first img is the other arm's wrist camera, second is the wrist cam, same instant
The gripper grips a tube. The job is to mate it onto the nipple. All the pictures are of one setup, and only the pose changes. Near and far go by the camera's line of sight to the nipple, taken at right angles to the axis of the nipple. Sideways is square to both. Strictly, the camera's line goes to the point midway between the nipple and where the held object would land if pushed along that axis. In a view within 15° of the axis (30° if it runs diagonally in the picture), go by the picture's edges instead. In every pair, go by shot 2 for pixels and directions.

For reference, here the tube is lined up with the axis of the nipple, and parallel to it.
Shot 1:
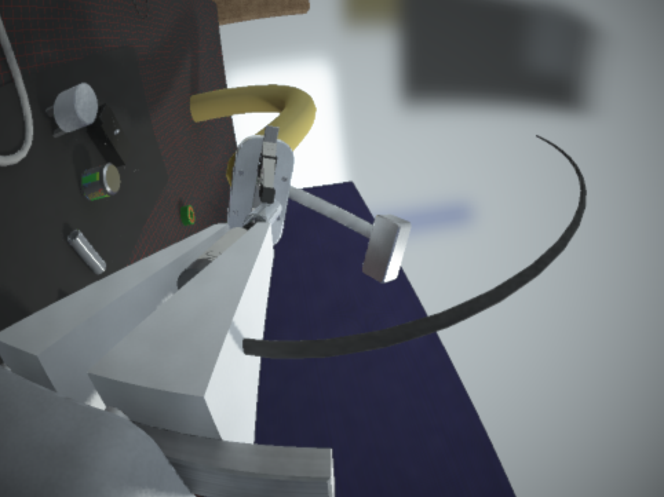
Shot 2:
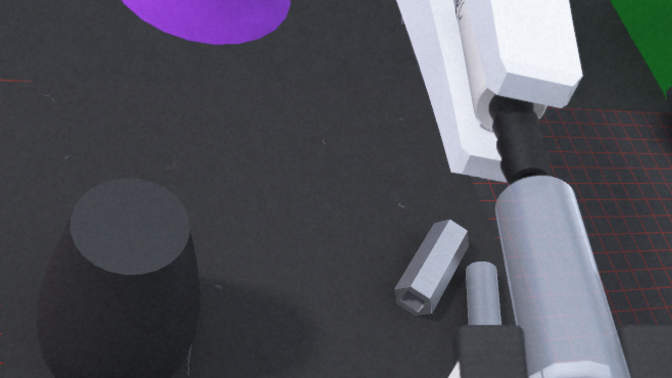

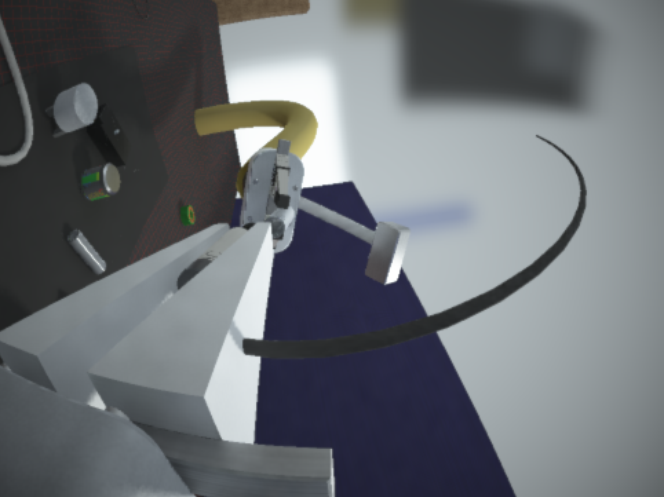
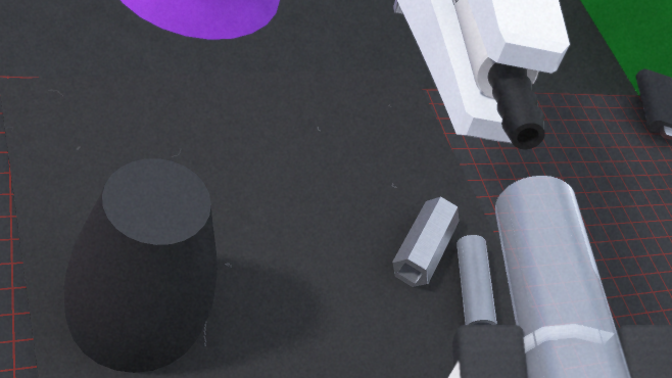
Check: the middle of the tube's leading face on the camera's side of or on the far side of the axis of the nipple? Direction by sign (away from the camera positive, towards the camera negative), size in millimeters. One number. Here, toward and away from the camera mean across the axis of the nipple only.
-9
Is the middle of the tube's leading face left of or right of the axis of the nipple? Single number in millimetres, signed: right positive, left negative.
-3
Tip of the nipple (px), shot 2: (527, 136)
